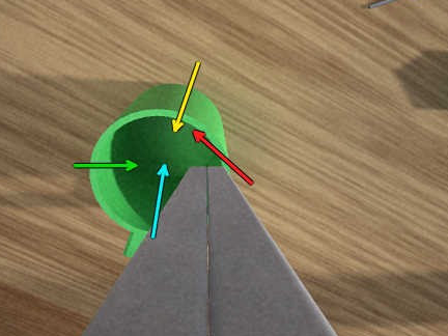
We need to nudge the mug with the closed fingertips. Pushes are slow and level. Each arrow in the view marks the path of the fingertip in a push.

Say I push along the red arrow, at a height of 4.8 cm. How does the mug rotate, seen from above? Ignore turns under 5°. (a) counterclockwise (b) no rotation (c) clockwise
a
